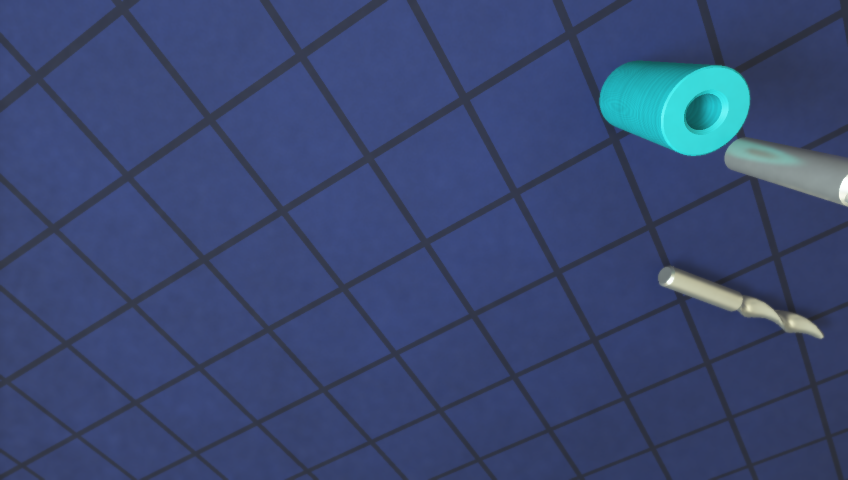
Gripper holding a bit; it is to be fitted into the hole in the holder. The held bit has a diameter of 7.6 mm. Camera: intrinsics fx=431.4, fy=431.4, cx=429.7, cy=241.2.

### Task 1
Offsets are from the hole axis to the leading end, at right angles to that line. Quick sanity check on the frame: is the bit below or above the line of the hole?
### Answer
Below
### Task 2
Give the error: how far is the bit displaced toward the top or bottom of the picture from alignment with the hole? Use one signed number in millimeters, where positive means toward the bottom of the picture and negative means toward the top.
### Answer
+6.2 mm
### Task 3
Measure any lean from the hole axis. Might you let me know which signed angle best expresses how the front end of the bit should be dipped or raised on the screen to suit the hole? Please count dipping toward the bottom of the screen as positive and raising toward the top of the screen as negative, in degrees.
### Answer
-3°
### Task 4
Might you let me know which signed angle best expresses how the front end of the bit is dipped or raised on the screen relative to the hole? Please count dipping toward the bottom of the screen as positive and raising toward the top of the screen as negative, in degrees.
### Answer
+3°
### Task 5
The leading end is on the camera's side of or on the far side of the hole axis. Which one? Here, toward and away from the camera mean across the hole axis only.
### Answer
far side
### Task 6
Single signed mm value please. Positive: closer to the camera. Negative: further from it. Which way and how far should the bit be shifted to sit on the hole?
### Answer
11.7
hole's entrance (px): [706, 112]
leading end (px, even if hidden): [738, 153]
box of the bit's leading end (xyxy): [725, 140, 752, 166]
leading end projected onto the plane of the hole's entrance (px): [738, 153]
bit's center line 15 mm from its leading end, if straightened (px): [790, 170]
